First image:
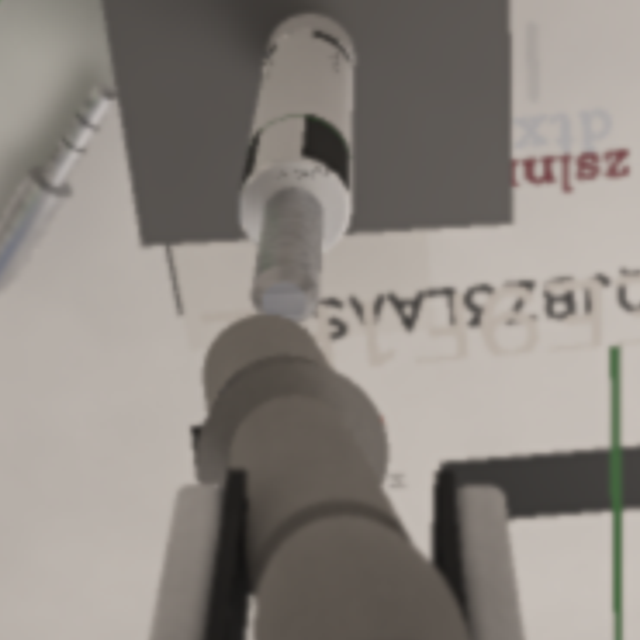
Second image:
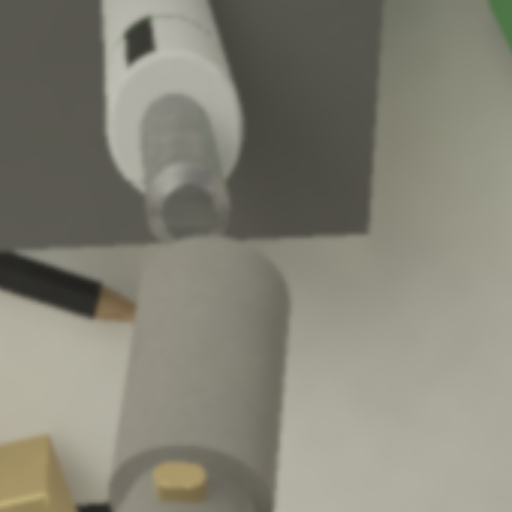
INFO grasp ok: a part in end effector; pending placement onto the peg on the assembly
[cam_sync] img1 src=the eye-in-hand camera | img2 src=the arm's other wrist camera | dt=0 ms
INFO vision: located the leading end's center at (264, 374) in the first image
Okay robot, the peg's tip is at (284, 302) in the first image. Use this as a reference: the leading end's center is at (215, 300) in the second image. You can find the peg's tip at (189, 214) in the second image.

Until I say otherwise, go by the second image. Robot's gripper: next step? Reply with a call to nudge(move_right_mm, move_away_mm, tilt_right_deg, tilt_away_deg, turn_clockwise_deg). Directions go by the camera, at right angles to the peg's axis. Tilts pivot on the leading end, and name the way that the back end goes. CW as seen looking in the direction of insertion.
nudge(-1.1, -1.2, 12, -18, 0)
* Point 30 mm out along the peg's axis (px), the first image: (270, 438)
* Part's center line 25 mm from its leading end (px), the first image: (284, 430)
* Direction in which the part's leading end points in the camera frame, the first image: [-0.13, -0.15, 0.98]
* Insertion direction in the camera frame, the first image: [0.01, -0.48, 0.88]
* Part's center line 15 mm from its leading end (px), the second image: (200, 425)
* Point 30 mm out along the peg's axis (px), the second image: (210, 343)
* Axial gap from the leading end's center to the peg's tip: 18.8 mm
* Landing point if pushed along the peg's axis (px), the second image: (201, 224)
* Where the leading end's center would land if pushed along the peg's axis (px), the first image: (273, 295)
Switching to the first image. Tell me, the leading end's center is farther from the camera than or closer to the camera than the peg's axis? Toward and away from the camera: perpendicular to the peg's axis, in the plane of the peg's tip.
Closer
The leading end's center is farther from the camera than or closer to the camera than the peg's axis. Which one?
Closer
